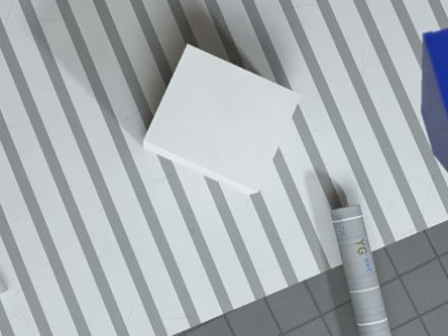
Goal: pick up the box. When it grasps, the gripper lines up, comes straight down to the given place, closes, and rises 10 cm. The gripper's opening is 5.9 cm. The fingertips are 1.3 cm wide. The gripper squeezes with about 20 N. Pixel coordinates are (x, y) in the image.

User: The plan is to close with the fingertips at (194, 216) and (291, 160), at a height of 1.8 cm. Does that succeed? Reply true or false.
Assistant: false
